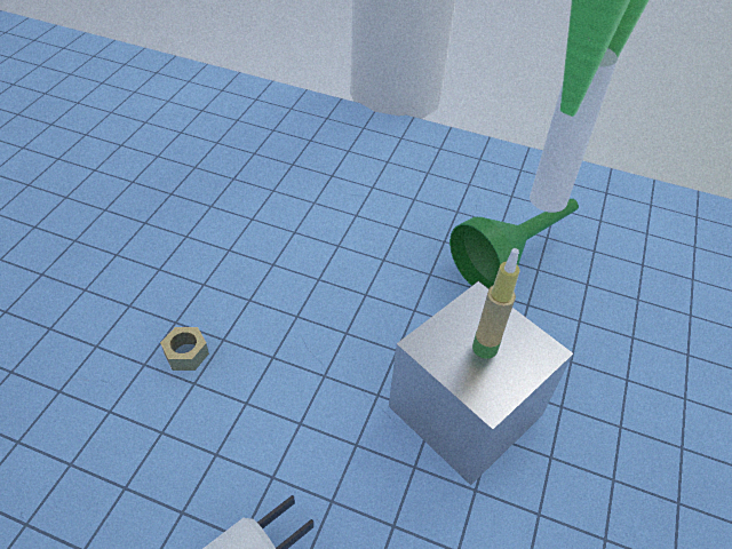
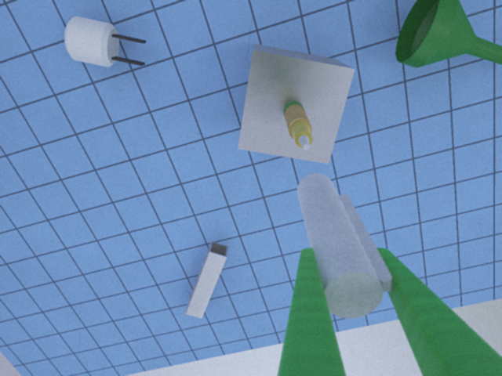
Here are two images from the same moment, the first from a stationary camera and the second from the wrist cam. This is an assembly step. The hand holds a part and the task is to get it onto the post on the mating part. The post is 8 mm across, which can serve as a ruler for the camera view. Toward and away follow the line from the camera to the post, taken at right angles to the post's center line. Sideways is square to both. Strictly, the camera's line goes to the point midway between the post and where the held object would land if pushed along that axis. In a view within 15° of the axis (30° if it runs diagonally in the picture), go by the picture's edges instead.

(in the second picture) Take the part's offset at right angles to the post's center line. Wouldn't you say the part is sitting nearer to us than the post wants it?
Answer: No
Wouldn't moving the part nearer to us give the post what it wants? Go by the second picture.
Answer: Yes
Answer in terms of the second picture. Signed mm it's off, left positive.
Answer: 1.8 mm
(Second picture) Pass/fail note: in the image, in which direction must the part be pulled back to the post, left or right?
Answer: Right
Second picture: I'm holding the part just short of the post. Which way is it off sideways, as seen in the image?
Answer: Left.
